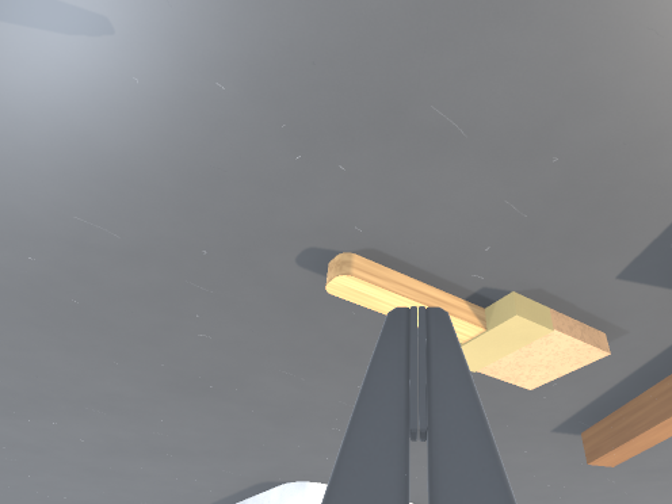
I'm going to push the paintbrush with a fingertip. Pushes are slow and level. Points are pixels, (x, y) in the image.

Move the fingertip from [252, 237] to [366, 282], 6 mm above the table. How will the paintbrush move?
It slides along with almost no turn.
